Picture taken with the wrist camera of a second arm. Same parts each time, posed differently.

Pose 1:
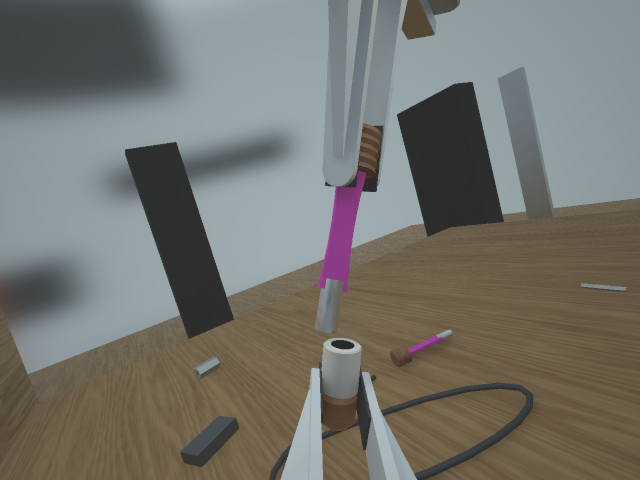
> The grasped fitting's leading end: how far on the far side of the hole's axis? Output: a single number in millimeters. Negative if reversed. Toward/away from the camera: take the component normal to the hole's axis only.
2.5
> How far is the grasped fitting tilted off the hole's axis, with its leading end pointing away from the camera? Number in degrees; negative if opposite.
-10
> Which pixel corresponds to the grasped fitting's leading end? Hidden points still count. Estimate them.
[325, 330]
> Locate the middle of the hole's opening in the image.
[342, 344]
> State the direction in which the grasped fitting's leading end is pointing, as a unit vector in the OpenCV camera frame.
[-0.17, 0.98, -0.07]

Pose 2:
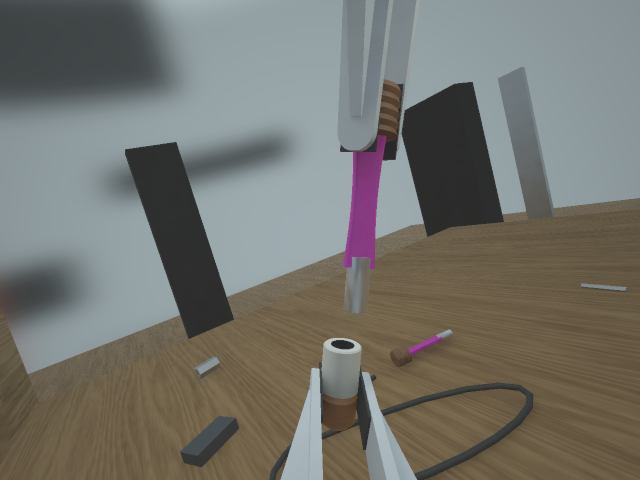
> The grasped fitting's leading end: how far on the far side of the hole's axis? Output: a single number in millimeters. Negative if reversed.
-1.0
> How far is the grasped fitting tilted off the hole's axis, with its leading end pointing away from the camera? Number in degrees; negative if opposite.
-2
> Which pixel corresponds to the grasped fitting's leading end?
[355, 310]
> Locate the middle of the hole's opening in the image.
[342, 344]
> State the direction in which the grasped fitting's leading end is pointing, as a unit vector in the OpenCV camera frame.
[-0.08, 1.00, 0.06]

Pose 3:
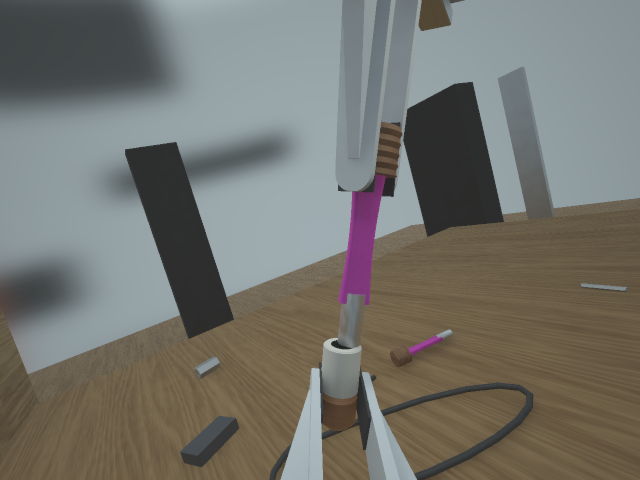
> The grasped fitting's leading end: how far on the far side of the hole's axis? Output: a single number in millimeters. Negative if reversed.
0.9
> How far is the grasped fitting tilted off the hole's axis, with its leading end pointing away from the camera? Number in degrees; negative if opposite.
1
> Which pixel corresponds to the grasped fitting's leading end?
[348, 343]
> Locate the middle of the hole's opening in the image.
[342, 344]
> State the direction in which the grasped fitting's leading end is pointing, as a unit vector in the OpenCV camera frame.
[-0.11, 0.99, 0.11]

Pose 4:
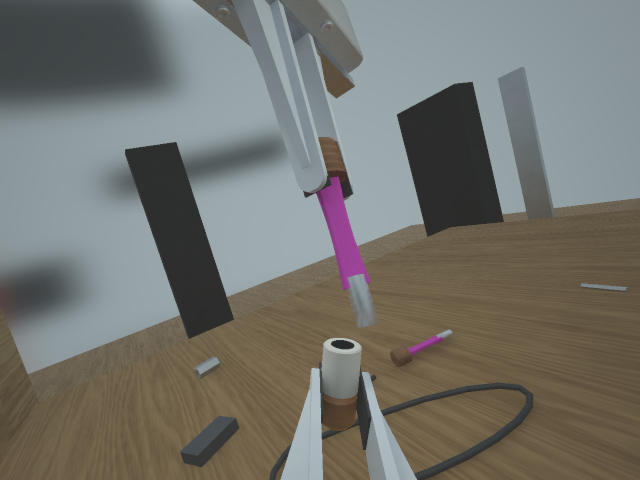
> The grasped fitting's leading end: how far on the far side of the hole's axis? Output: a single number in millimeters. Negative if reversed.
6.0
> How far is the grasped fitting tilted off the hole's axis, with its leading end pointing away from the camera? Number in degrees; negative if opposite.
-17
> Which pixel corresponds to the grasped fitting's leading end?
[368, 325]
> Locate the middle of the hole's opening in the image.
[342, 344]
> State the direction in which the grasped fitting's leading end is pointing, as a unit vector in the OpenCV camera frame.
[0.26, 0.94, -0.23]

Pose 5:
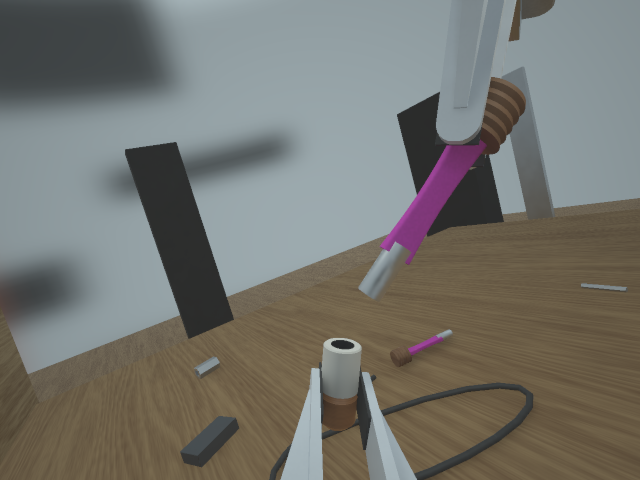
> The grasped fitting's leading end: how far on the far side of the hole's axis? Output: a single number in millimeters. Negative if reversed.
-6.7
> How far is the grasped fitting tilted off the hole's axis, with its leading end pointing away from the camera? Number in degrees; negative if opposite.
-7
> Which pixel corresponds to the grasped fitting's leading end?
[368, 295]
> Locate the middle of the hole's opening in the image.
[342, 344]
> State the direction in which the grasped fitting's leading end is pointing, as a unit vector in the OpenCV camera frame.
[-0.54, 0.84, 0.03]

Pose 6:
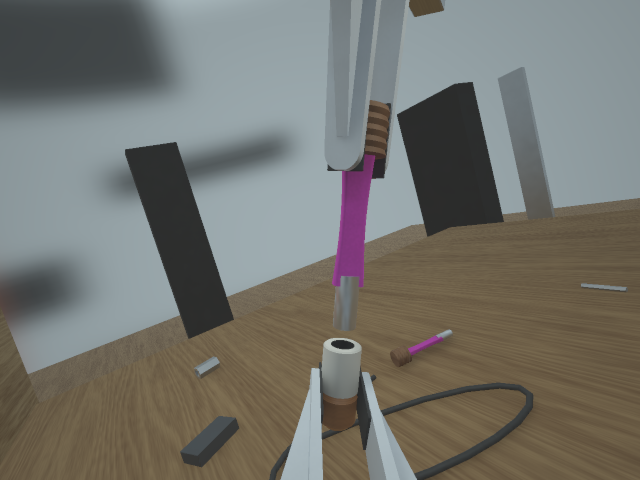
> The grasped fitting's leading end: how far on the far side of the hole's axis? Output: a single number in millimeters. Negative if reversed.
0.0
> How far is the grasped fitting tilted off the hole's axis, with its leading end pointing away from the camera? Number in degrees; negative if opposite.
0
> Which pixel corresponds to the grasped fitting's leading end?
[344, 326]
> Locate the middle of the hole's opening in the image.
[342, 344]
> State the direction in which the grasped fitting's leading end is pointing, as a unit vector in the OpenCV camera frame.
[-0.07, 0.99, 0.10]

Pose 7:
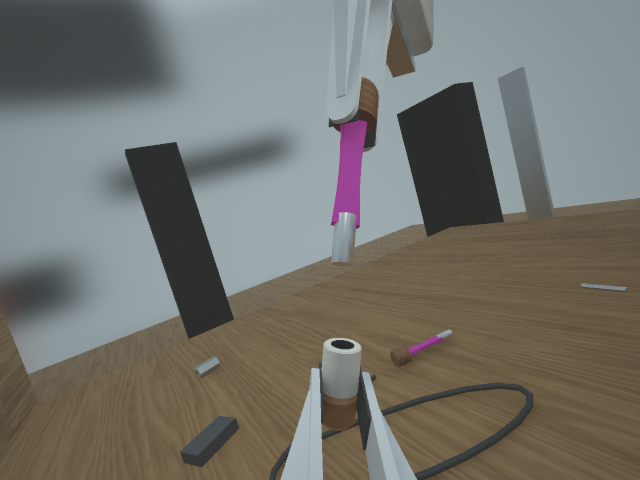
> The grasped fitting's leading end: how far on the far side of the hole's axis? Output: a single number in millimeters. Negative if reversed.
5.0
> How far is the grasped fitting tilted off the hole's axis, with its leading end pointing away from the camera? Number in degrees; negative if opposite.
-21
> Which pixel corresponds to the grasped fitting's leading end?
[342, 264]
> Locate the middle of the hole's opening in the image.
[342, 344]
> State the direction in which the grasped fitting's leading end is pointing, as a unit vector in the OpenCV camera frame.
[-0.10, 0.96, -0.26]

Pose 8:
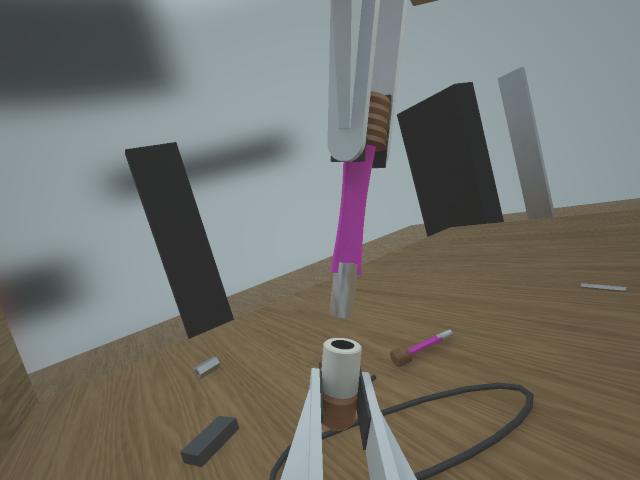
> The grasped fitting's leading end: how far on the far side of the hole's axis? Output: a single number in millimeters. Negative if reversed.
0.4
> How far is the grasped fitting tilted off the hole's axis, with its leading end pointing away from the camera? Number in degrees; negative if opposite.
-3
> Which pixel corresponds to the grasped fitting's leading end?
[340, 315]
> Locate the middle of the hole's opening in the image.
[342, 344]
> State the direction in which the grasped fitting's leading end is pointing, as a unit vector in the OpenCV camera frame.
[-0.11, 0.99, 0.04]
